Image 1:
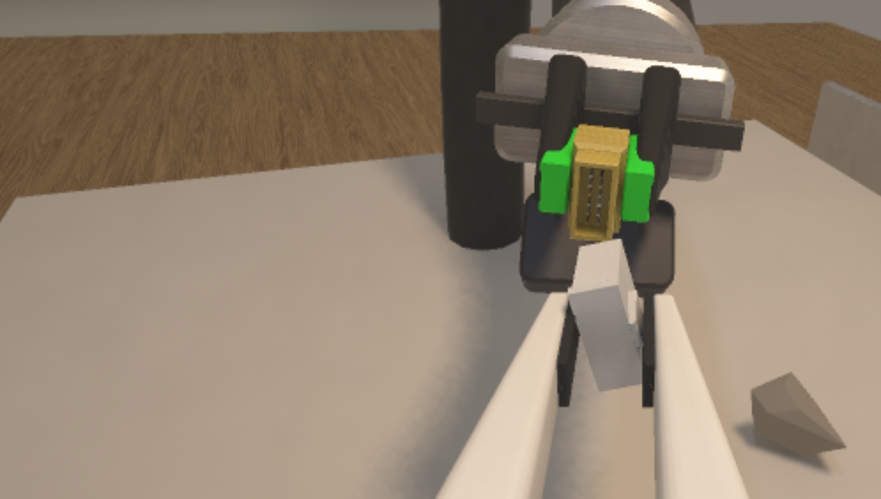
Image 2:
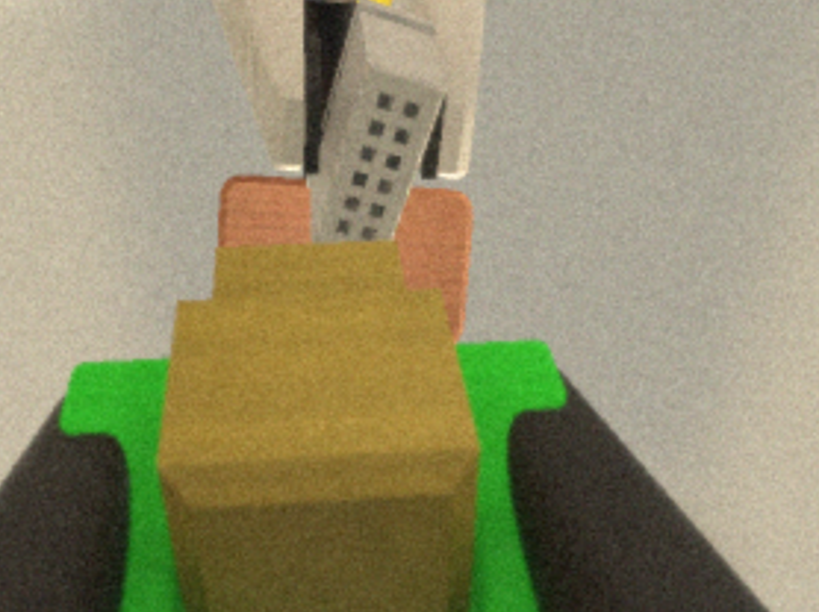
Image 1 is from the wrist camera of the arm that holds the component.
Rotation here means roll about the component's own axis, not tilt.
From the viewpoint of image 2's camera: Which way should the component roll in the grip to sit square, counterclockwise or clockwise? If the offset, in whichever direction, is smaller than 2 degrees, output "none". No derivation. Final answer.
Counterclockwise
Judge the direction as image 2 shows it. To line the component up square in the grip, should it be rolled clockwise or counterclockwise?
Counterclockwise
